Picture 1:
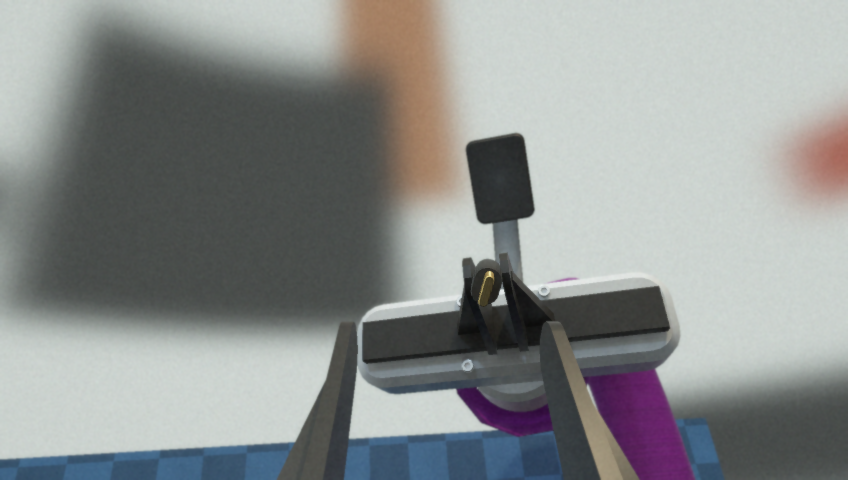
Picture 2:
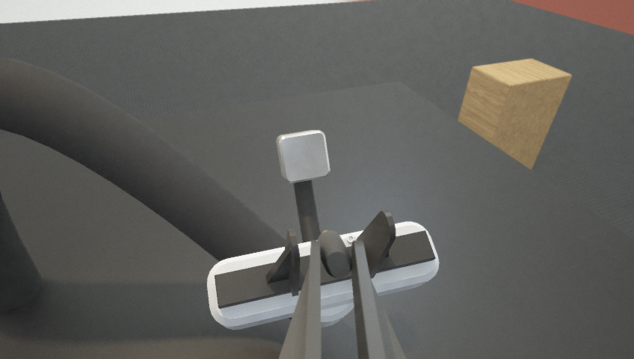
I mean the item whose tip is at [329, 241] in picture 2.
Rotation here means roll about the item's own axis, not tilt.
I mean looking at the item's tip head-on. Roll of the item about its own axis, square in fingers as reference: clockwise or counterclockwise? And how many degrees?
clockwise, 24.4 deg
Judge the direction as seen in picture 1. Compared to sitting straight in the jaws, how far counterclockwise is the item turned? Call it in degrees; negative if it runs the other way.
-24.4
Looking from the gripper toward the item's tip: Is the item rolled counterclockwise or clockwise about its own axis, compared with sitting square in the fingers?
counterclockwise
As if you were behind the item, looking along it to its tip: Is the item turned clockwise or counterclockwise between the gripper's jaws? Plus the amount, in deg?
counterclockwise, 24.4 deg
